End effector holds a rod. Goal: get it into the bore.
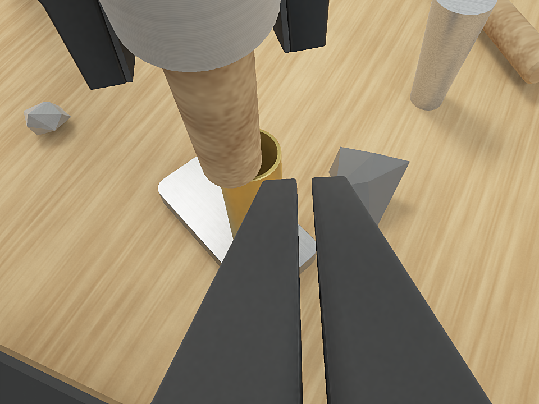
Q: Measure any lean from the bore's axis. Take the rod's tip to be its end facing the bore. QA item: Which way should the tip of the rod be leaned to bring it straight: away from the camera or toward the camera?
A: The tip should be leaned 12° toward the camera.
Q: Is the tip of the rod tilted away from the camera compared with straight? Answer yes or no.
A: yes
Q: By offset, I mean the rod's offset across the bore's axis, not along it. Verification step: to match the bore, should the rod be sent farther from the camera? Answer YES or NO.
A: YES
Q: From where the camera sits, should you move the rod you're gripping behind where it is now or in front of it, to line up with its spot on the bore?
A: Behind
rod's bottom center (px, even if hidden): (231, 162)
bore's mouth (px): (247, 153)
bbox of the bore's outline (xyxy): [218, 129, 277, 177]
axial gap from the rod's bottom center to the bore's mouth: 6.0 mm
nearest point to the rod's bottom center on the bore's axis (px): (246, 143)
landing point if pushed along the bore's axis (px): (233, 171)
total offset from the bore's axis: 9.6 mm
